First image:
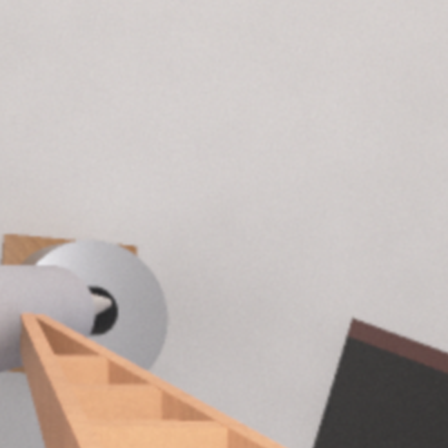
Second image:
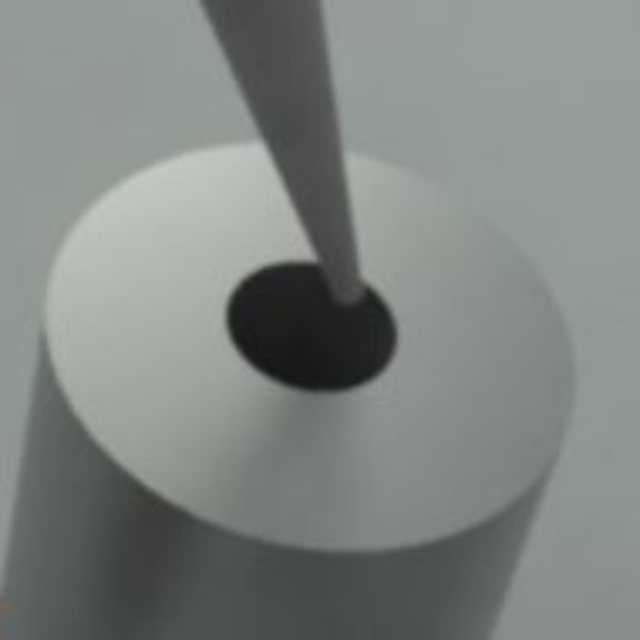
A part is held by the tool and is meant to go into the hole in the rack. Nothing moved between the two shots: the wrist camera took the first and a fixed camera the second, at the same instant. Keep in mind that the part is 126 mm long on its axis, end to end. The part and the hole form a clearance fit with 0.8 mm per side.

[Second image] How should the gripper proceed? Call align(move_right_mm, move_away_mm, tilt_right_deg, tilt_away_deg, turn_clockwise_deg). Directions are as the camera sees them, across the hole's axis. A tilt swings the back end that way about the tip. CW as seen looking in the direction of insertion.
align(-1.8, -3.3, 18, 11, 0)
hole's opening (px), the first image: (93, 310)
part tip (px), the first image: (107, 302)
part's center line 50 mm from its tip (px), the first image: (53, 309)
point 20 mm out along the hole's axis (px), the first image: (106, 314)
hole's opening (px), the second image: (311, 325)
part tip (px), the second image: (348, 293)
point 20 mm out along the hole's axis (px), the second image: (365, 116)
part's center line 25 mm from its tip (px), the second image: (280, 60)
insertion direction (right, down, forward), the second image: [-0.22, 0.58, 0.78]
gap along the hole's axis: 0.5 mm
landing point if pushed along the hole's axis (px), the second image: (347, 298)
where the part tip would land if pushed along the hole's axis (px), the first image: (106, 302)
